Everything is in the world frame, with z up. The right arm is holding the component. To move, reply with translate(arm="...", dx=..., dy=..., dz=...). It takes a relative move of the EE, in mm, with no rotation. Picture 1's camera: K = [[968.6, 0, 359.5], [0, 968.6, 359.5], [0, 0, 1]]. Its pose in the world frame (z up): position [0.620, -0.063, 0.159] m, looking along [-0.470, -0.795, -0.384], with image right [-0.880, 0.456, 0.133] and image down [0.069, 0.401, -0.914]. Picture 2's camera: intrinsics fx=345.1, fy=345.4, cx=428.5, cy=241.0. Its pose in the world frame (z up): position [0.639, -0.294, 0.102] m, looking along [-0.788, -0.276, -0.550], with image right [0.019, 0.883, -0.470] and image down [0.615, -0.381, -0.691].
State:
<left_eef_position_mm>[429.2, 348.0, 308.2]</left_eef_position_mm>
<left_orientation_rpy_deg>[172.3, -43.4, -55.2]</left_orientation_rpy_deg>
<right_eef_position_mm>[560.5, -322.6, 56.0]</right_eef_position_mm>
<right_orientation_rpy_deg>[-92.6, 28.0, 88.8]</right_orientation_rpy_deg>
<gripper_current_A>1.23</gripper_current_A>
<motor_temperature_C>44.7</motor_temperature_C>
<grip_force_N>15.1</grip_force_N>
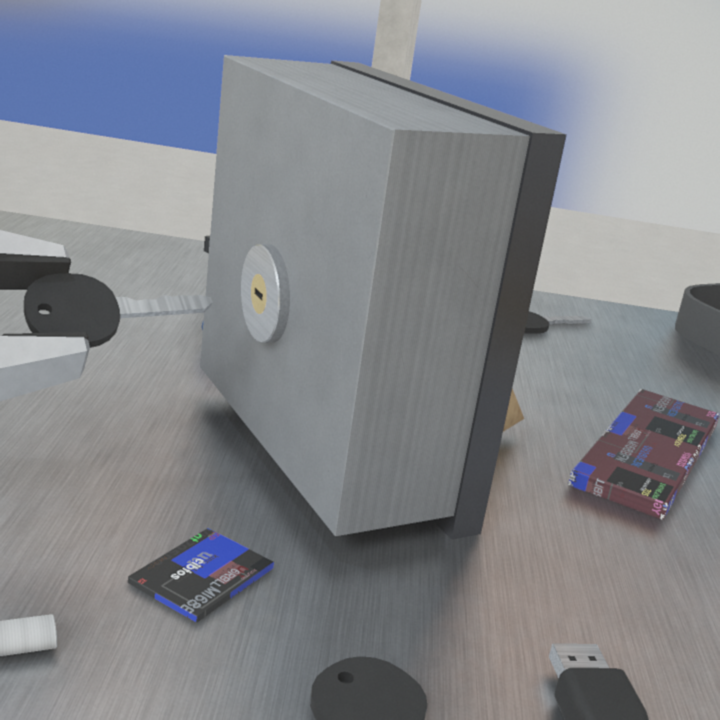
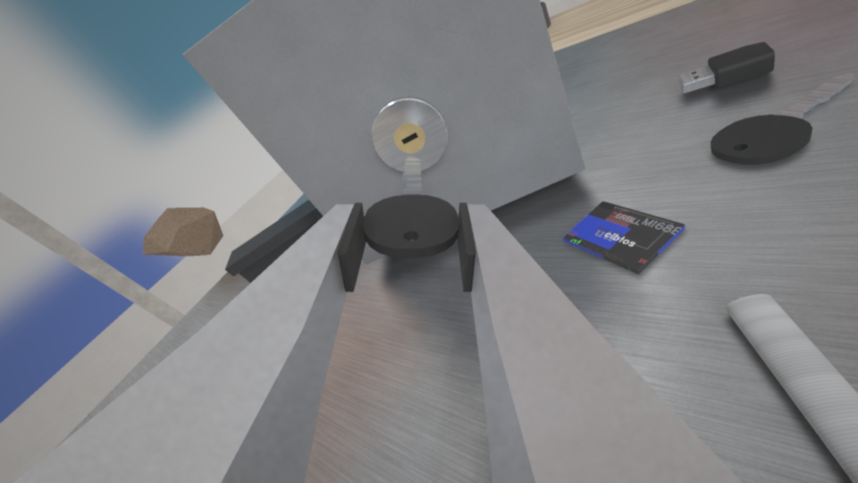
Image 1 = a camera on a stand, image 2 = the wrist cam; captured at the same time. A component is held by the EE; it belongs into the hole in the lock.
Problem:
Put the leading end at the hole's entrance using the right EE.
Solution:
translate(arm="right", dx=-15.4, dy=0.0, dz=1.9)
